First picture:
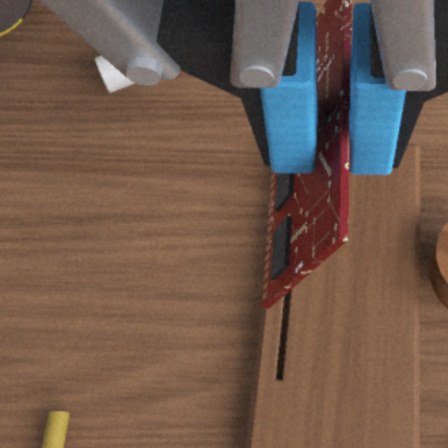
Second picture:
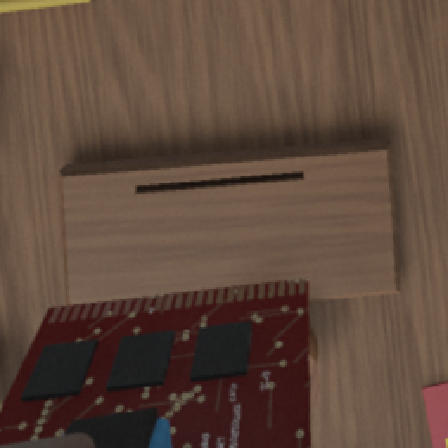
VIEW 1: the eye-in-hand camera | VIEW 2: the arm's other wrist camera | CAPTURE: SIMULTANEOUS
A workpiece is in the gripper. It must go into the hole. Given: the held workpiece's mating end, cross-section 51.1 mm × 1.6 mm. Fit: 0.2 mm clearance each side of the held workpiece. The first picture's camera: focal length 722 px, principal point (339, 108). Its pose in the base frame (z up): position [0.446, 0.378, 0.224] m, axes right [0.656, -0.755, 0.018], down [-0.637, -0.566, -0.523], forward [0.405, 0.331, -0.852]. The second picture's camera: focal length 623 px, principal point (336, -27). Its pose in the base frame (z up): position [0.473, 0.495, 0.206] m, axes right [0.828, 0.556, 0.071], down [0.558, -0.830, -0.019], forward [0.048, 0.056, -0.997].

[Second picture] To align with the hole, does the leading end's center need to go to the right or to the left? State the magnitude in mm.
0 mm

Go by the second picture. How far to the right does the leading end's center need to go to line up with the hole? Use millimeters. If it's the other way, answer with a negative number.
0

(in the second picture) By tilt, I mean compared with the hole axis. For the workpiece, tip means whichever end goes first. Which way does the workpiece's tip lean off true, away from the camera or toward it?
Toward

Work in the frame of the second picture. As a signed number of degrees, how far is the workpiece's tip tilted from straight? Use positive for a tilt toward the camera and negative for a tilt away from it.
+18°

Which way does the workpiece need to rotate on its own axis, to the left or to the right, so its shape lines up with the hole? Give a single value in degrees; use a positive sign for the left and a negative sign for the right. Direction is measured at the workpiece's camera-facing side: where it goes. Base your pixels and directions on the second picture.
-3

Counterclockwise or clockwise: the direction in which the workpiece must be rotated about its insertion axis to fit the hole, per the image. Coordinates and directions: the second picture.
clockwise
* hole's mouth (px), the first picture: (287, 290)
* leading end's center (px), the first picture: (273, 191)
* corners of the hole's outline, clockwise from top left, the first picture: (292, 212), (298, 213), (282, 378), (275, 378)
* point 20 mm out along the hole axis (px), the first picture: (284, 268)
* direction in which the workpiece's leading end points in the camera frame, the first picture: [-0.33, 0.45, 0.83]
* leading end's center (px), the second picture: (179, 295)
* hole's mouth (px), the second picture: (220, 182)
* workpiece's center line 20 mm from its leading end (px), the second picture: (157, 389)
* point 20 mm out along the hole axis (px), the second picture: (212, 204)
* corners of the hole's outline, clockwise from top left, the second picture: (137, 186), (302, 172), (302, 178), (137, 192)
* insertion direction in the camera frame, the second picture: [-0.07, 0.02, 1.00]
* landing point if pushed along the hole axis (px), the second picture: (220, 182)
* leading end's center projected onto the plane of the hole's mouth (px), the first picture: (287, 290)
